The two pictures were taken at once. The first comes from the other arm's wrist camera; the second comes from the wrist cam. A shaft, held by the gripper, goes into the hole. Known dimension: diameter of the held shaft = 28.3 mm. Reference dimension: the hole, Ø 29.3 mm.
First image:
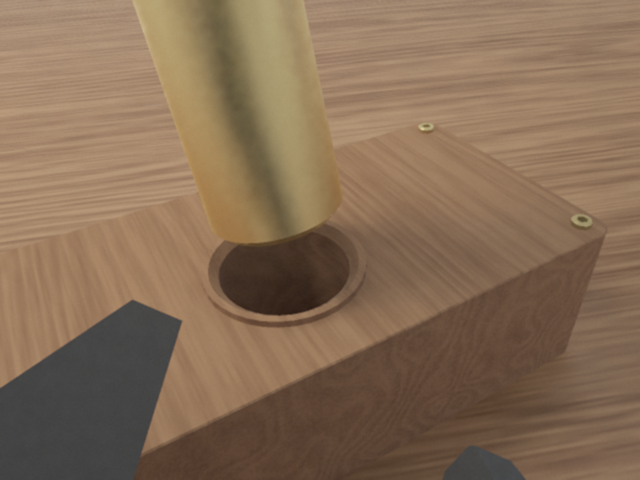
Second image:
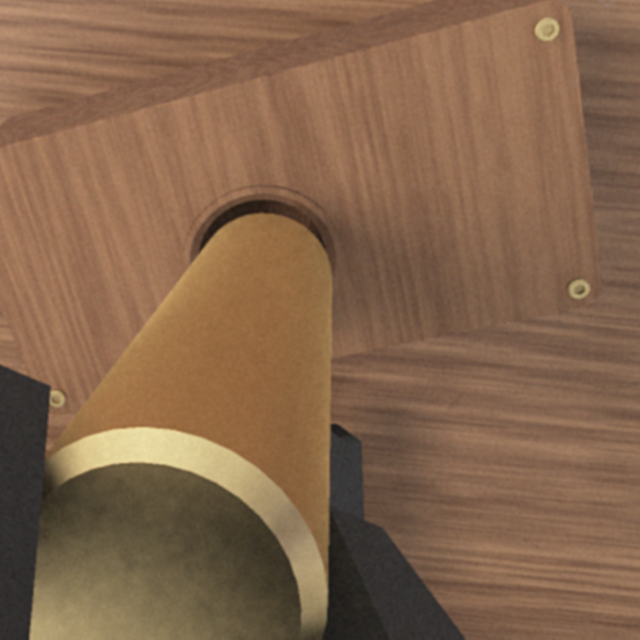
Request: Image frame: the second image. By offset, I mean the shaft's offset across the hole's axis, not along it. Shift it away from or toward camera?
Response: Away

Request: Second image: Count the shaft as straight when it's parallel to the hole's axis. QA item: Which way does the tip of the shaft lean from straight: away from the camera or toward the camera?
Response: The tip leans 11° away from the camera.

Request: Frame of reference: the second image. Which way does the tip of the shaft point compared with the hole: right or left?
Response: Right

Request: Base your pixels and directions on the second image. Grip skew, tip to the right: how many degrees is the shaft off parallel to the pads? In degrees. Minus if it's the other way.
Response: 18
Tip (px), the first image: (278, 215)
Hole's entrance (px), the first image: (283, 261)
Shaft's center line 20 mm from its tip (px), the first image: (254, 125)
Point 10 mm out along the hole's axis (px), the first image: (279, 225)
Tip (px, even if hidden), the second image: (264, 276)
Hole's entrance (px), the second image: (262, 263)
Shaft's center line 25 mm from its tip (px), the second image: (253, 309)
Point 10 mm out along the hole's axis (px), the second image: (263, 281)
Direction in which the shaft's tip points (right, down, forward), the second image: [0.20, -0.19, 0.96]
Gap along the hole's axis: 11 mm
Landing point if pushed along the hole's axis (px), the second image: (263, 256)
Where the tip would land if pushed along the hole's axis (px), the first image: (283, 257)
